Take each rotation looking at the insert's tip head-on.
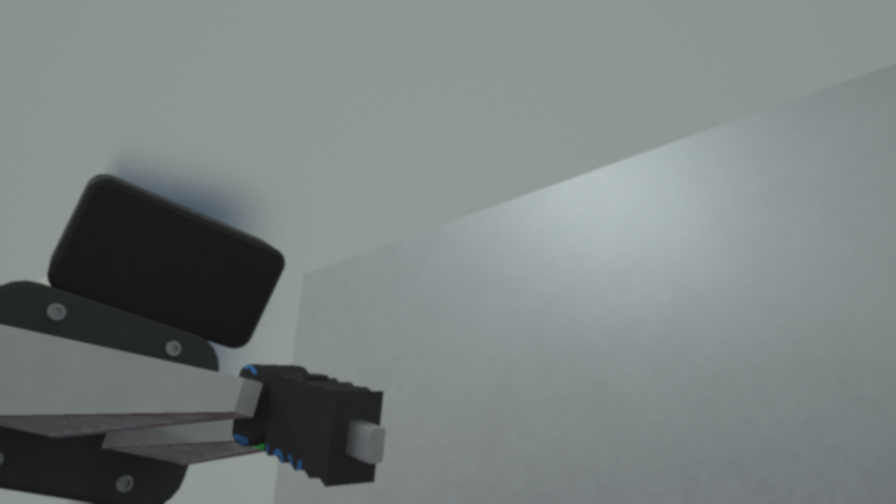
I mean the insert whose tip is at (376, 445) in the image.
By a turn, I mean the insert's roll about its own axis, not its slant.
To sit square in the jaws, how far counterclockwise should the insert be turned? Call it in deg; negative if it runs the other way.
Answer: -15
